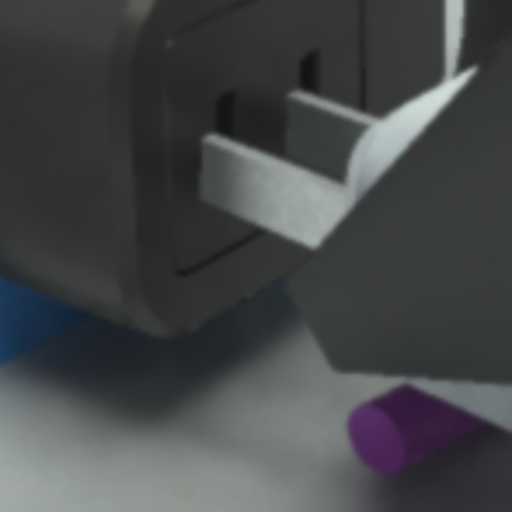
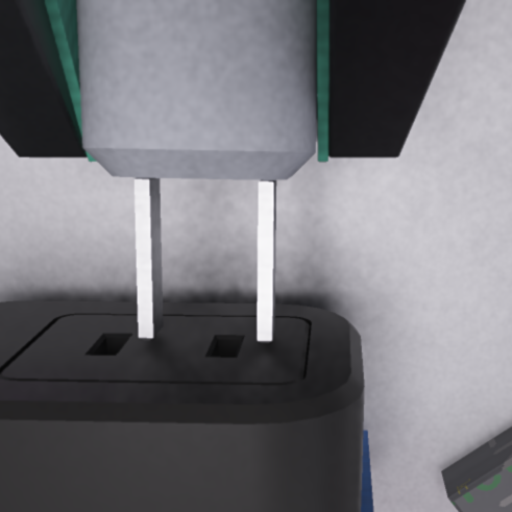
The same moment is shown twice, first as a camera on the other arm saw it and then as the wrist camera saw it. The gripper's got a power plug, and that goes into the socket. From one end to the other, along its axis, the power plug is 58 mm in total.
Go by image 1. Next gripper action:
Swing the power plug's rear end 5° toward the top of the picture, pivoting on its leading end. Shift the power plug 3.5 mm toward the top of the picture and 3.0 mm further from the camera. Then guide it straight in.
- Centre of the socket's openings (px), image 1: (270, 111)
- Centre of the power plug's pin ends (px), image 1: (246, 143)
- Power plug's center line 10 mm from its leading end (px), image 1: (334, 177)
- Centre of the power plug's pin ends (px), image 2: (208, 336)
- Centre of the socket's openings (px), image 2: (167, 344)
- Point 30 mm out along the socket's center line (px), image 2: (152, 48)
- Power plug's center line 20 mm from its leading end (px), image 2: (207, 148)
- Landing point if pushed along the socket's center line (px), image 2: (209, 340)
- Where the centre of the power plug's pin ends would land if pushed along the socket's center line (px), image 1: (242, 141)
